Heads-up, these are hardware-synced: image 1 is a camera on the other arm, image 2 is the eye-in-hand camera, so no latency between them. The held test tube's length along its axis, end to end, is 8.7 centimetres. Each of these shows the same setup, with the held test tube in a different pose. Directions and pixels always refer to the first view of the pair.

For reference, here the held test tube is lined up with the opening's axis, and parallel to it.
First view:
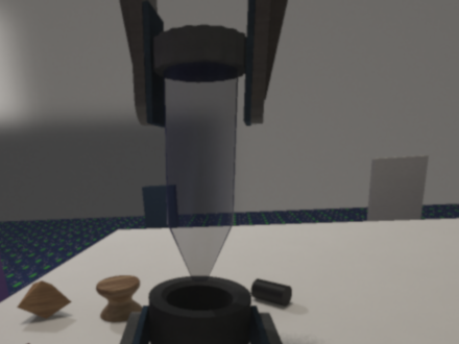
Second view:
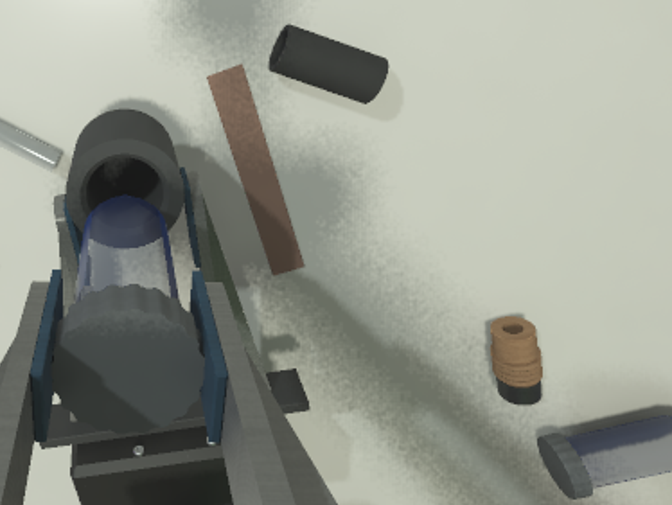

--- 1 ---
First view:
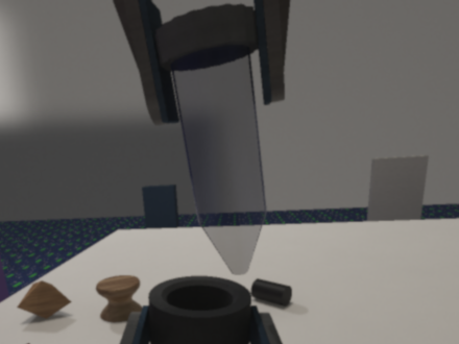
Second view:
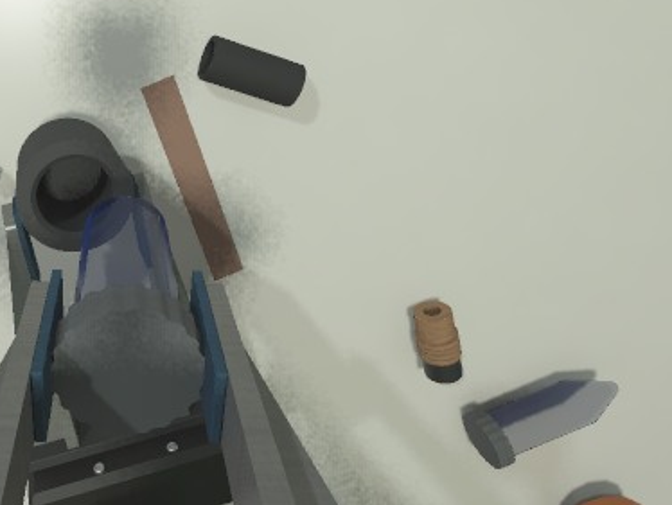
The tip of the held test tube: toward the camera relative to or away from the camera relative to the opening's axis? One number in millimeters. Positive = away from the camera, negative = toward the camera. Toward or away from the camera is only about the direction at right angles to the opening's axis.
-1.3
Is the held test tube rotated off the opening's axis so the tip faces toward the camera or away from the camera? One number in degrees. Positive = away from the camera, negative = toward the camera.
4
